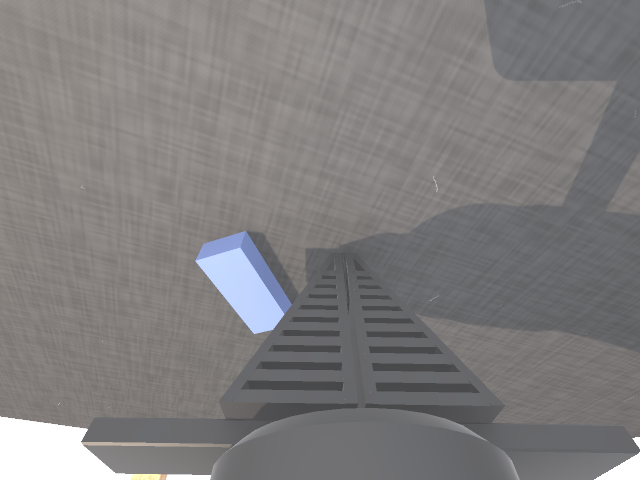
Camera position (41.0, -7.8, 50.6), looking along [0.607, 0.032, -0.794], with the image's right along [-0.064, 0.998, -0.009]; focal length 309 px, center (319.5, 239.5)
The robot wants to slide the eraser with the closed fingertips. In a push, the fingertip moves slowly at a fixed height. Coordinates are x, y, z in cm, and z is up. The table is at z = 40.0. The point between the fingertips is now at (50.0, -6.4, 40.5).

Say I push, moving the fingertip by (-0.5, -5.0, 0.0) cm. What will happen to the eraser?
It slides, and turns counterclockwise by about 30° (seen from above).
